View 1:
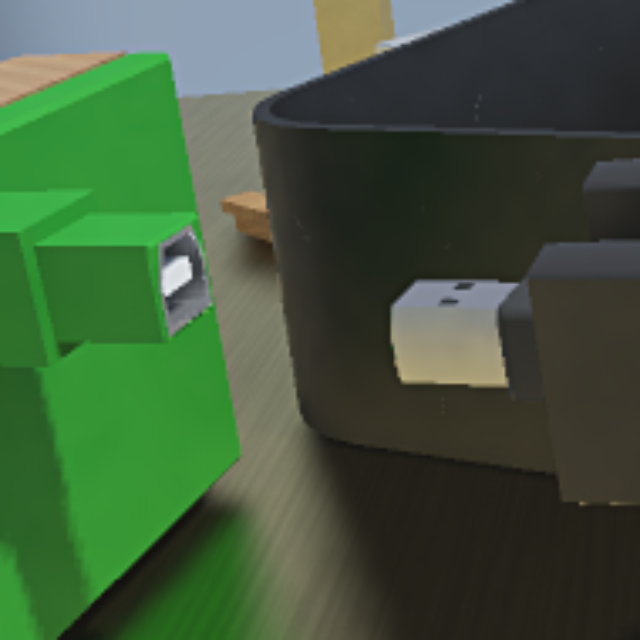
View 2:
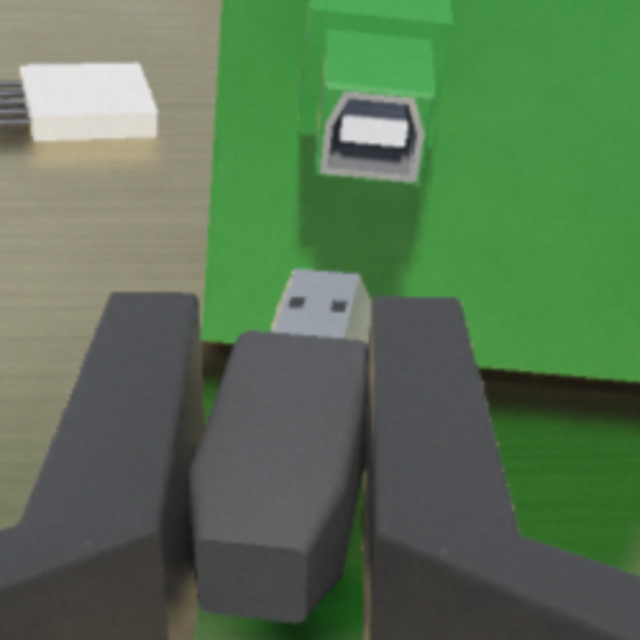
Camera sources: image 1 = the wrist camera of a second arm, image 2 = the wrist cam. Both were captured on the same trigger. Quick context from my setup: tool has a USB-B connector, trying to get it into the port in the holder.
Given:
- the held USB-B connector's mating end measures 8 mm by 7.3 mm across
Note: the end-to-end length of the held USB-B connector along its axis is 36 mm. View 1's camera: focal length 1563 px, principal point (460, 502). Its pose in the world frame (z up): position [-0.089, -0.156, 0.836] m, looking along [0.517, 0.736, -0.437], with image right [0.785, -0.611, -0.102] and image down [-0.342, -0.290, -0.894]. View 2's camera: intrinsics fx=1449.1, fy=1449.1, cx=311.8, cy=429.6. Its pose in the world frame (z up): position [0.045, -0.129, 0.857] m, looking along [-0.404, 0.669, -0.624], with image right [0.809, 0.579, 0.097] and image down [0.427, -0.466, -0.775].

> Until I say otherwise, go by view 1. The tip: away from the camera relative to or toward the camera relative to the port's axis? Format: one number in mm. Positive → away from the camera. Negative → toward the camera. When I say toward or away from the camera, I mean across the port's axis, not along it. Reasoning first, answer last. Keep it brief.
View 1: tip at (409, 327), port at (183, 277)
View 2: tip at (326, 306), port at (373, 136)
Let g be the gap along the axis, d the offset away from view 1's camera, and s the offset downward in view 1
s ≈ 4.8 mm
In view 1 it looks 21.2 mm out along the axis: 0.88 g + 0.48 d - 0.01 s = 21.2
In view 2 it looks -4.3 mm across the axis (right is positive): 0.89 d - 0.46 s = -4.3
Solving: g = 25.4 mm, d = -2.4 mm
Final answer: -2.4
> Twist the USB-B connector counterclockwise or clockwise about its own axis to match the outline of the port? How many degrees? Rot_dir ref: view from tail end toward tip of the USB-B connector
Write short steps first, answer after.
Across its tip, its midline runs from (402, 292) to (416, 362)
Matched to the port, that would run from (404, 291) to (415, 363)
So it's rolled about 5° counterclockwise
Final answer: clockwise, 5°
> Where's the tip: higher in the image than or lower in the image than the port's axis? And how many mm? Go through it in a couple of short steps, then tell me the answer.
Tip at (409, 327), port at (183, 277)
Gap along the axis ≈ 25.6 mm
Pushed straight in, it lands at (172, 324)
Its miss has a component of 47.3 px down in the image
Scale that way ≈ 9.96 px/mm
Offset = 47.3 / 9.96 = 4.7 mm
Final answer: lower, 4.7 mm
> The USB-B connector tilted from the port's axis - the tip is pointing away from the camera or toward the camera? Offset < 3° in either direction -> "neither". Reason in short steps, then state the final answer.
If it were straight, the USB-B connector would be seen about 69° from end-on
It's seen about 62° from end-on
Its tail end leans 69 - 62 = 7° toward the camera, so its tip points away from the camera
Final answer: away
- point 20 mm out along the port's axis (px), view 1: (365, 277)
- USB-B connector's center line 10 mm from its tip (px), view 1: (504, 331)
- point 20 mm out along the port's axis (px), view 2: (375, 241)
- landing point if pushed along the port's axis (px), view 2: (331, 165)
